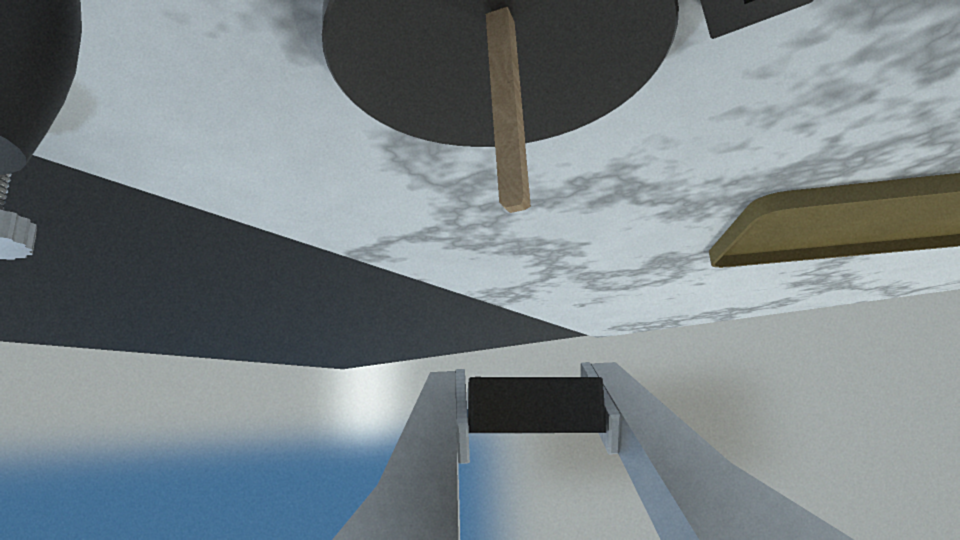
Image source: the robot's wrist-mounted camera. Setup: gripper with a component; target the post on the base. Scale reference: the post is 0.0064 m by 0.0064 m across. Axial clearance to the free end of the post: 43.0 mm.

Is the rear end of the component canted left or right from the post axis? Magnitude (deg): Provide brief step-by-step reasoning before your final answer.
Leading end at [528, 382]
10 mm back along its center line: [530, 428]
If it were straight, that would be at [532, 428]
The difference has a component of 2.4 px left
At about 4.47 px/mm, that's 2.4 / 4.47 = 0.5 mm
Its rear end leans asin(0.5 / 10) = 3° that way, so its leading end points right
Final answer: 3° left
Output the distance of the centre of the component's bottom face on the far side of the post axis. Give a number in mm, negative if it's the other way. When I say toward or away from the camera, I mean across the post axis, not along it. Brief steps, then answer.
Leading end at [528, 382], post at [515, 208]
Gap along the axis ≈ 43.0 mm
Pushed straight on, it lands at [515, 209]
Its miss has a component of 0.2 px away from the camera
Scale that way ≈ 1.52 px/mm
Offset = 0.2 / 1.52 = 0.1 mm
Final answer: 0.1
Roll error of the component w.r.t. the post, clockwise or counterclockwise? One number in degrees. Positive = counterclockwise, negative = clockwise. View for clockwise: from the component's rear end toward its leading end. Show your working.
Across its leading end, its midline runs from [468, 382] to [589, 382]
Matched to the post, that would run from [472, 384] to [589, 380]
So it's rolled about 23° clockwise
Final answer: -23
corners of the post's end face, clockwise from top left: [505, 207], [520, 204], [525, 210], [510, 213]
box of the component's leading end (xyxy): [467, 376, 604, 387]
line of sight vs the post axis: 68°
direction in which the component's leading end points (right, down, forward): [0.00, -0.96, 0.29]
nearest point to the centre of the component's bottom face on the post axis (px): [529, 382]
